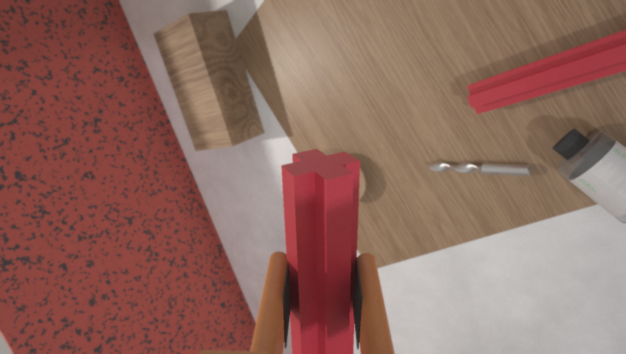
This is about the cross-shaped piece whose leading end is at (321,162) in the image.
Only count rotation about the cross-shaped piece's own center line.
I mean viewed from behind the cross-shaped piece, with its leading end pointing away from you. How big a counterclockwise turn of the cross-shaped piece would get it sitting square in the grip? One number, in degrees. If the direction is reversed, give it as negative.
+29
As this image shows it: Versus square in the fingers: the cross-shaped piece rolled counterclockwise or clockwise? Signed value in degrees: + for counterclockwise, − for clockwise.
+29
